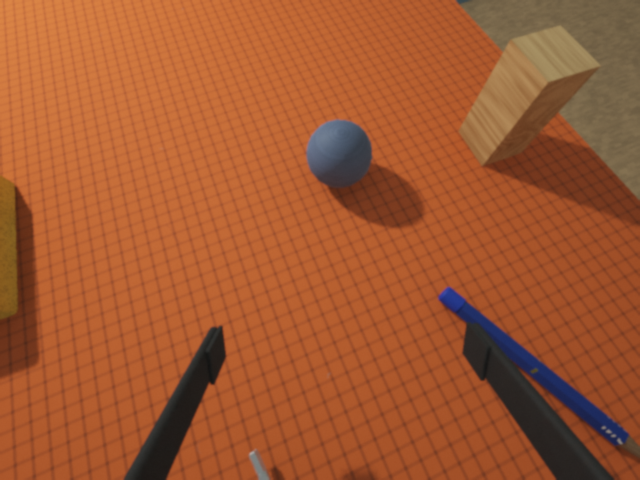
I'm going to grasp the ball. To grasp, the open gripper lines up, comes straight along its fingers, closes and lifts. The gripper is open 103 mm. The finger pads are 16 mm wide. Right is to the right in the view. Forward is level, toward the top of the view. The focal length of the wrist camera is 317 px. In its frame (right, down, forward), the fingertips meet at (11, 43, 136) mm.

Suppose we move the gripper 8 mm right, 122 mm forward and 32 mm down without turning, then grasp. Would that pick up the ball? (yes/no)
yes

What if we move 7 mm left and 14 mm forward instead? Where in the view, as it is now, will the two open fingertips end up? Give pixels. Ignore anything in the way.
(213, 308) and (443, 304)
